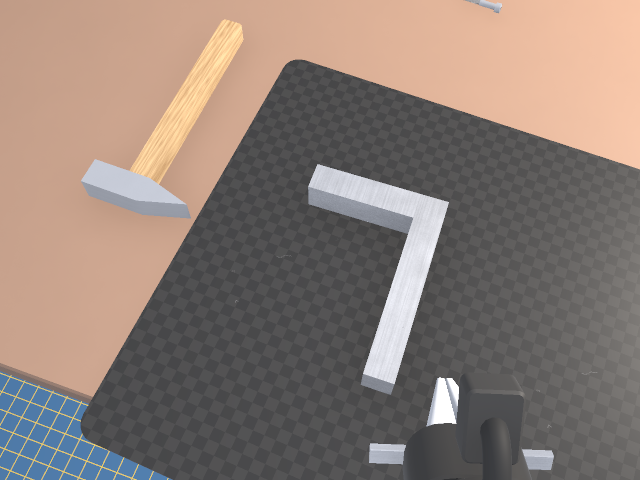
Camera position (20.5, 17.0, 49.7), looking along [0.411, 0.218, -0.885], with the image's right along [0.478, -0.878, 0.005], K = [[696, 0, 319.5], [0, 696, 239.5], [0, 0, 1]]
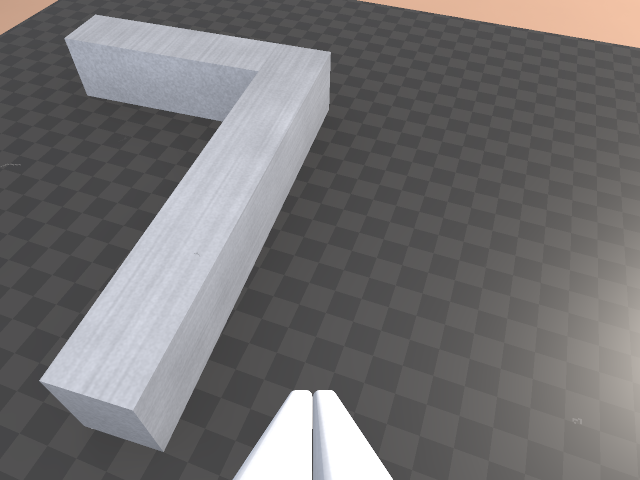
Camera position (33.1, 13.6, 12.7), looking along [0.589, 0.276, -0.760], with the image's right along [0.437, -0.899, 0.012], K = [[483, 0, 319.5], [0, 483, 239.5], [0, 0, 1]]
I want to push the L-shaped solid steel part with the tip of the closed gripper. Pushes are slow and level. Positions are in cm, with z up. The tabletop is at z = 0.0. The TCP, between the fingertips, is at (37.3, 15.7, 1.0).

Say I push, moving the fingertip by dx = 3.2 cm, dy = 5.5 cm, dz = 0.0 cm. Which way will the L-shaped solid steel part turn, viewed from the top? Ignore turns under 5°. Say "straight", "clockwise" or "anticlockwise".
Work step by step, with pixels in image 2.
The push goes from (312, 406) to (202, 243).
In image 2, it goes mostly up.
The center of mass is at (210, 143). Projected to the push's height, it's at (212, 151).
The push's line passes left of the center of mass.
Pushing up, left of the center of mass, turns it clockwise.
Answer: clockwise

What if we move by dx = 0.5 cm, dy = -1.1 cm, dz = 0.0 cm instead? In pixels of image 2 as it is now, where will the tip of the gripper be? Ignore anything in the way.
(362, 409)
